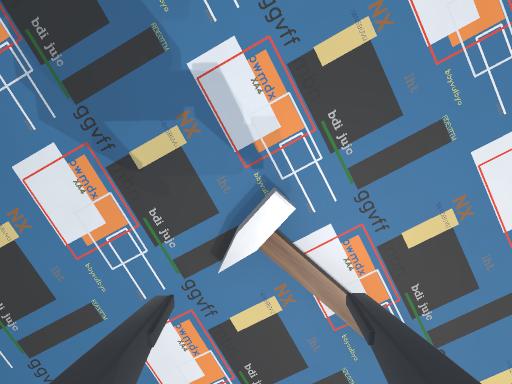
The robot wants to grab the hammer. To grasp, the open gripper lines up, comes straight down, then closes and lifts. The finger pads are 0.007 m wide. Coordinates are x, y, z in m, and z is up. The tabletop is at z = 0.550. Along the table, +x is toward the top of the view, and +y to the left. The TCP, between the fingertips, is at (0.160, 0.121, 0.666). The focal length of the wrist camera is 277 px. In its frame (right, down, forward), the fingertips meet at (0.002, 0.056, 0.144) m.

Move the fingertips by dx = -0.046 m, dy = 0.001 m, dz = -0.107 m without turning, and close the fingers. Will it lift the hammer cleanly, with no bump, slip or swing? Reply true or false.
false
